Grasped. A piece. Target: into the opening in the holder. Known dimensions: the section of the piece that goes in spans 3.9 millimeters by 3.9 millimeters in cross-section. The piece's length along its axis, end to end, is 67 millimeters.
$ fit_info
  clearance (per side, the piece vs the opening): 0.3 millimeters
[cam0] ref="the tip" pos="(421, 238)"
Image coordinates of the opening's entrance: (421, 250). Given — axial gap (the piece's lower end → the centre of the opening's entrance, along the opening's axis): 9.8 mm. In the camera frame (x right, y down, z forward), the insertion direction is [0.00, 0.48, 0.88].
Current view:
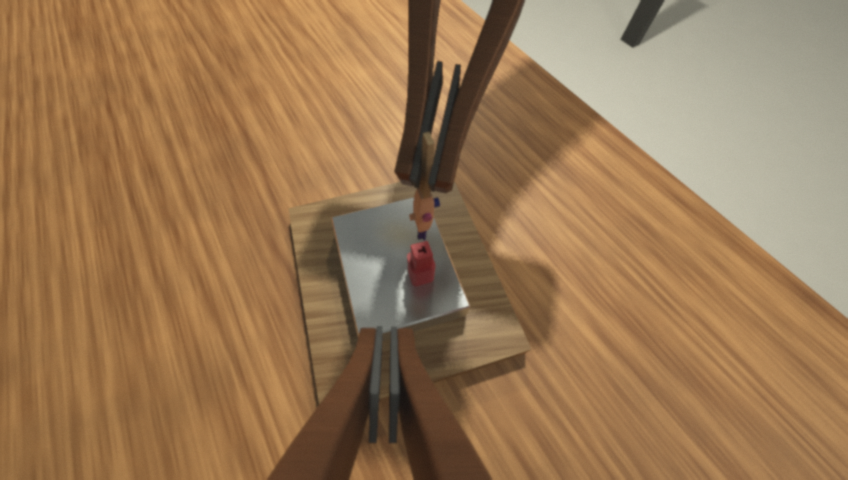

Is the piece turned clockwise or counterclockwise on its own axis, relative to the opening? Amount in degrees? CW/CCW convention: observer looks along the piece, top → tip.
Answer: Can't tell exactly from this view: probably between 9° clockwise and 28° counterclockwise. I'd look again from closer, or from another side.
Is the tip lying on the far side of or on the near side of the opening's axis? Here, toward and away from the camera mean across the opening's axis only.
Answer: far side
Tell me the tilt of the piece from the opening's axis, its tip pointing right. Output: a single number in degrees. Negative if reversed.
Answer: -1
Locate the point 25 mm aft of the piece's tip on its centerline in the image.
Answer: (423, 209)
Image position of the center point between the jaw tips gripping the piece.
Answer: (423, 186)
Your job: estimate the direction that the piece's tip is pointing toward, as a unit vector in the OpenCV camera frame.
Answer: [-0.02, 0.49, 0.87]
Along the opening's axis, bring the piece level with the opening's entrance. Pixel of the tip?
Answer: (420, 247)
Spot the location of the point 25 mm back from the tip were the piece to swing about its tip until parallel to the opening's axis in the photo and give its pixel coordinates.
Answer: (422, 209)
